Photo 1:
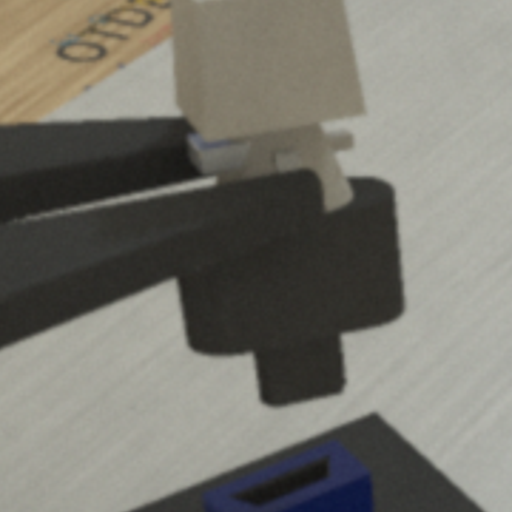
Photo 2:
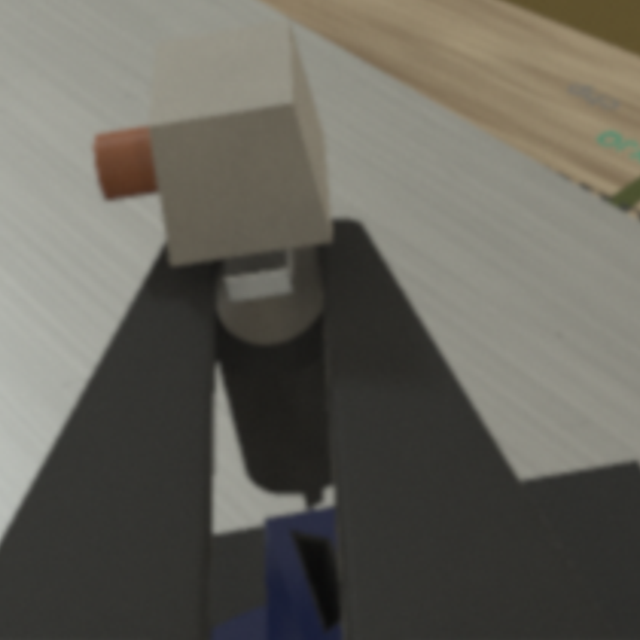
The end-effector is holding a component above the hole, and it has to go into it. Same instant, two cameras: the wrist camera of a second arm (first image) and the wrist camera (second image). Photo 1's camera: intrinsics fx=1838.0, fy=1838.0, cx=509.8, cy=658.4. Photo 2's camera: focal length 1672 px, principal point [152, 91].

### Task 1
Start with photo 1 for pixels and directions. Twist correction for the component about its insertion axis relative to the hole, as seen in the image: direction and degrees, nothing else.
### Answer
counterclockwise 13°
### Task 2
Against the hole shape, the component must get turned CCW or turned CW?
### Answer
CCW
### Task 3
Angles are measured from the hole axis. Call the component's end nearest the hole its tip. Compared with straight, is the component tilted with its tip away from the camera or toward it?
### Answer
It's tilted with its tip toward the camera.
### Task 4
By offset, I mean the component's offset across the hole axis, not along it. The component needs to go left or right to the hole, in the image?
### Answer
Left
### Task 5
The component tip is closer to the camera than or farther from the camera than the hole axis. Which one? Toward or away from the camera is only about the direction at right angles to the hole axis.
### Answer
Farther
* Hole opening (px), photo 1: [286, 483]
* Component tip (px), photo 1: [306, 398]
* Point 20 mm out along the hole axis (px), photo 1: [270, 354]
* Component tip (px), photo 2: [314, 473]
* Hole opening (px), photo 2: [324, 576]
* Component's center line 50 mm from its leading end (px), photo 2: [224, 85]
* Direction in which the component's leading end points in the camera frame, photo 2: [0.22, 0.85, 0.48]
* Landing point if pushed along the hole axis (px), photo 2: [314, 549]
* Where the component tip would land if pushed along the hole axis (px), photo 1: [314, 471]
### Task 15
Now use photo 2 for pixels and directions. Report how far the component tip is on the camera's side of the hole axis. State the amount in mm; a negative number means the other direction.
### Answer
-4.0
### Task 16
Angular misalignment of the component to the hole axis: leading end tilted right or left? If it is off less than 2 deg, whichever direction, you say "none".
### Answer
Right
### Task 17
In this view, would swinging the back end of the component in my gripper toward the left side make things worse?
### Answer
Yes
